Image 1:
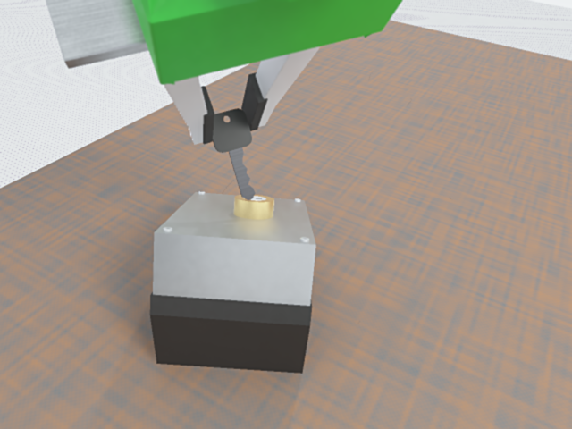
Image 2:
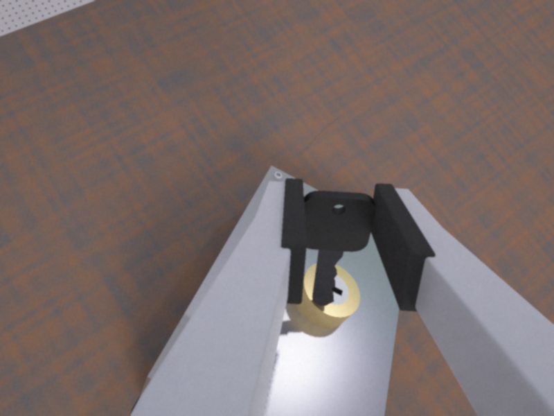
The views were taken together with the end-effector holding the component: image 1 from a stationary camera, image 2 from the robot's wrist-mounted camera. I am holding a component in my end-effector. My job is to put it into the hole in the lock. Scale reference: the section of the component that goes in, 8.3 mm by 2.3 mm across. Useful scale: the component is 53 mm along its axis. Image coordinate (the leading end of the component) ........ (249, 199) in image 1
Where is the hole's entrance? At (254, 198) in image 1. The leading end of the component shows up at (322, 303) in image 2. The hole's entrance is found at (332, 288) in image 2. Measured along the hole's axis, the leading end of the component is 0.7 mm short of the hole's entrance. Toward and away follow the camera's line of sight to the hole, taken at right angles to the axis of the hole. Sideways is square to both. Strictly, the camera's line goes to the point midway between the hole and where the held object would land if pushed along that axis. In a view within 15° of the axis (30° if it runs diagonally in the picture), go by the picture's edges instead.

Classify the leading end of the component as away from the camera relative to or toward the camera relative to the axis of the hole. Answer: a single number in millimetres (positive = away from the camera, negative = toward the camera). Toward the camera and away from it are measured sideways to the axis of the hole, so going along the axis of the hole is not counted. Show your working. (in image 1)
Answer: Image 1: tip at (249, 199), hole at (254, 198)
Image 2: tip at (322, 303), hole at (332, 288)
Let g be the gap along the axis, d the offset away from image 1's camera, and s the offset to the right in image 1
s ≈ -2.8 mm
In image 1 it looks -1.0 mm out along the axis: 0.98 g + 0.18 d = -1.0
In image 2 it looks -6.8 mm out along the axis: 0.65 g + 0.7 d + 0.28 s = -6.8
Solving: g = 0.7 mm, d = -9.2 mm
So: -9.2

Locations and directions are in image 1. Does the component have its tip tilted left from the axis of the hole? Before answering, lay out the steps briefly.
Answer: Tip at (249, 199)
50 mm back along its center line: (226, 117)
If it were straight, that would be at (255, 114)
The difference has a component of 29.2 px left
At about 1.74 px/mm, that's 29.2 / 1.74 = 16.8 mm
Its rear end leans asin(16.8 / 50) = 20° that way, so its tip points right
So: no

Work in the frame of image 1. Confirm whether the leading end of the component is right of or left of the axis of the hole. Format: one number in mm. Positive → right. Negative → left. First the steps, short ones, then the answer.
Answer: Tip at (249, 199), hole at (254, 198)
Gap along the axis ≈ 0.7 mm
Pushed straight in, it lands at (249, 200)
Its miss has a component of 4.6 px left
Scale that way ≈ 1.65 px/mm
Offset = 4.6 / 1.65 = 2.8 mm
So: -2.8

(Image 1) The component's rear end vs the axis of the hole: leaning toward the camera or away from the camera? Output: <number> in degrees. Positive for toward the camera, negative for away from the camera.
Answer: -2

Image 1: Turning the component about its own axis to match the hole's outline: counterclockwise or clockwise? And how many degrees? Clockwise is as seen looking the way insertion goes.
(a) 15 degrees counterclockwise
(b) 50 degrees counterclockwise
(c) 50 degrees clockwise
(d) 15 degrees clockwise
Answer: d
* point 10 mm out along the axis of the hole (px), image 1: (255, 182)
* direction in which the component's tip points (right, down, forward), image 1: [0.26, 0.95, 0.19]
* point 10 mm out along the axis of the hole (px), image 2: (343, 275)
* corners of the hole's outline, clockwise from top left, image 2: (323, 280), (342, 290), (341, 296), (321, 285)
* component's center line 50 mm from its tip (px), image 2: (339, 203)
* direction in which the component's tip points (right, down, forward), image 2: [-0.03, 0.76, 0.65]
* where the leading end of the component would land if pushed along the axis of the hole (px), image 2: (321, 304)

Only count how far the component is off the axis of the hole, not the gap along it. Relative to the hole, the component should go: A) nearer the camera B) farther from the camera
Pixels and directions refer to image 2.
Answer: B

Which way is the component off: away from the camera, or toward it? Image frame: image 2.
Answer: toward
